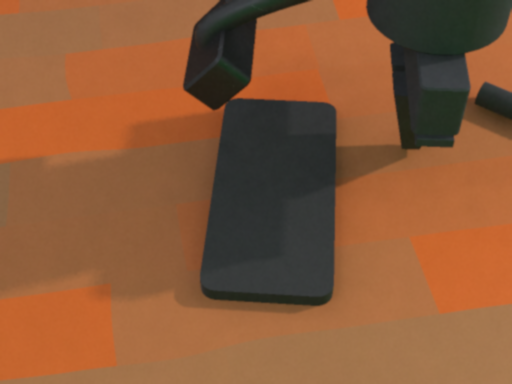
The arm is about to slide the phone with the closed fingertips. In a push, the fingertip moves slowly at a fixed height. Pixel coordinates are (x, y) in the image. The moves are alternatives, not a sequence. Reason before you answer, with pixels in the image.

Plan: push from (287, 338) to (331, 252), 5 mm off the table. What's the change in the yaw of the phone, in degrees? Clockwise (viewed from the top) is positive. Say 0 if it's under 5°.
Center of mass: (274, 191)
Looking along the push, its line passes 48 mm right of the center of mass.
Pushing on the right turns it counterclockwise.
Answer: -15

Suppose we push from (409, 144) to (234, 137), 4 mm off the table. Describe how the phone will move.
Center of mass: (274, 191)
Looking along the push, its line passes 44 mm right of the center of mass.
Pushing on the right turns it counterclockwise.
Answer: It slides, and turns counterclockwise by about 40° (seen from above).

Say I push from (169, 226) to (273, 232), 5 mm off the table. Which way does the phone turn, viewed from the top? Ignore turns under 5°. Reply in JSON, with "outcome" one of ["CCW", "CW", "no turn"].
Center of mass: (274, 191)
Looking along the push, its line passes 31 mm right of the center of mass.
Pushing on the right turns it counterclockwise.
Answer: {"outcome": "CCW"}

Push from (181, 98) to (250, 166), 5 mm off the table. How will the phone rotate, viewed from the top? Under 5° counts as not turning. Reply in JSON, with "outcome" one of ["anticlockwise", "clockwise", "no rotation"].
Center of mass: (274, 191)
Looking along the push, its line passes 1 mm left of the center of mass.
The fingertip meets that side 49° from head-on, so it slides along it, and the force ends up left of the center of mass.
That turns it clockwise.
Answer: {"outcome": "clockwise"}

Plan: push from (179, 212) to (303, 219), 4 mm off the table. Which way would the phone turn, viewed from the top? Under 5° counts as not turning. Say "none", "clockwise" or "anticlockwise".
Center of mass: (274, 191)
Looking along the push, its line passes 20 mm right of the center of mass.
Pushing on the right turns it counterclockwise.
Answer: anticlockwise

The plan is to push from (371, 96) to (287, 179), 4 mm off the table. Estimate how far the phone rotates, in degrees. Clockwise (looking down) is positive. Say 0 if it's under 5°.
Center of mass: (274, 191)
The line of the push goes through the center of mass.
The fingertip meets that side 56° from head-on, so it slides along it, and the force ends up right of the center of mass.
That turns it counterclockwise.
Answer: -13
